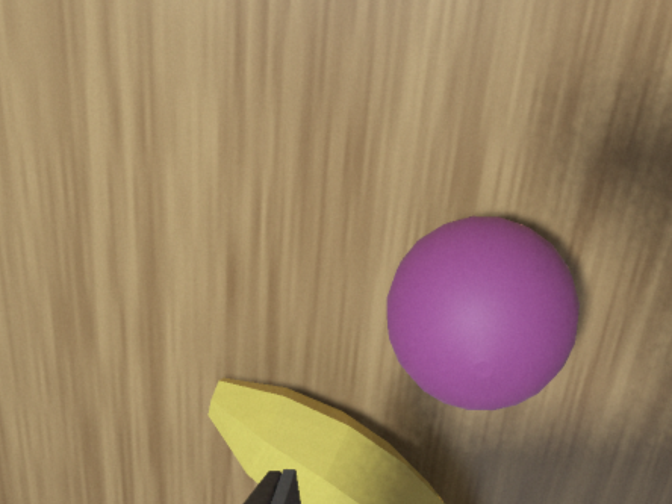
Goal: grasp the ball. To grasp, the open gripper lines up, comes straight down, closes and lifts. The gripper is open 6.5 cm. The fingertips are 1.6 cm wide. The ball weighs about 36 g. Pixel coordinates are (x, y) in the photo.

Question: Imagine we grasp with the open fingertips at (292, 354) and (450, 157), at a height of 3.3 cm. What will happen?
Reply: The fingers miss it, and close on air.
